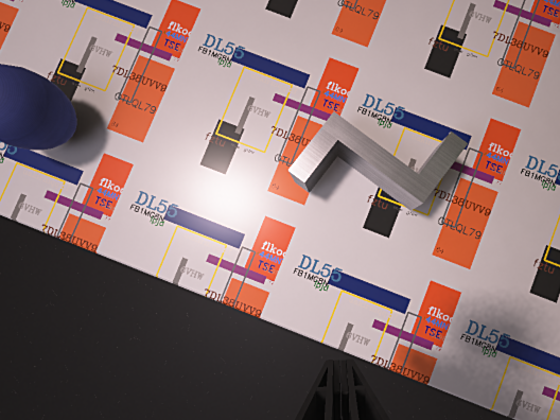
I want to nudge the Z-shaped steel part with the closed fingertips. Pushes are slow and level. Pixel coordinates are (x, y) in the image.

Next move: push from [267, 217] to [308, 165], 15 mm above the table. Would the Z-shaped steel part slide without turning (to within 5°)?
No
